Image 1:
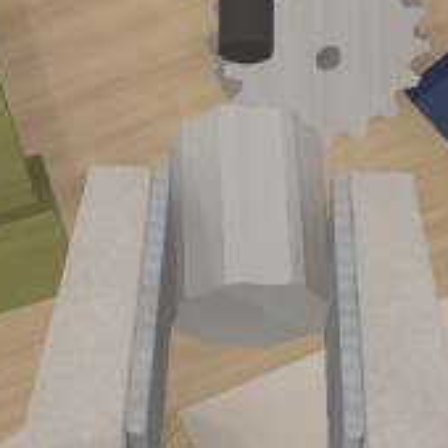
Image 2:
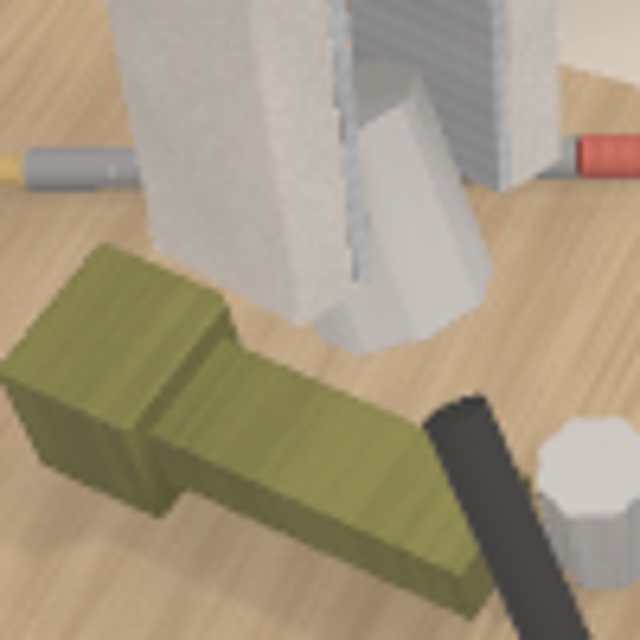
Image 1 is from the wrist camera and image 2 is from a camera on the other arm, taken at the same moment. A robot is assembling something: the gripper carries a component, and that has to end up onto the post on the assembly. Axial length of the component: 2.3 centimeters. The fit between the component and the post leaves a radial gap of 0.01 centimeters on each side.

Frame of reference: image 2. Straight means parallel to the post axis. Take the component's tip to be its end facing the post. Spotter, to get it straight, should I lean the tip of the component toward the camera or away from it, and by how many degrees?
Toward the camera, 9°
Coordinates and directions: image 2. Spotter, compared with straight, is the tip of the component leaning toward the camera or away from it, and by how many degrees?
Away from the camera, 9°
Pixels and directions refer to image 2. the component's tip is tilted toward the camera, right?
no
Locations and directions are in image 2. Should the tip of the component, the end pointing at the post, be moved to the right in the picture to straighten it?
Yes
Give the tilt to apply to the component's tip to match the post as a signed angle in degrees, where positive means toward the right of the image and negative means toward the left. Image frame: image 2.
+2°
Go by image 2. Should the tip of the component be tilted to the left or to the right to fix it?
The tip should be tilted to the right.
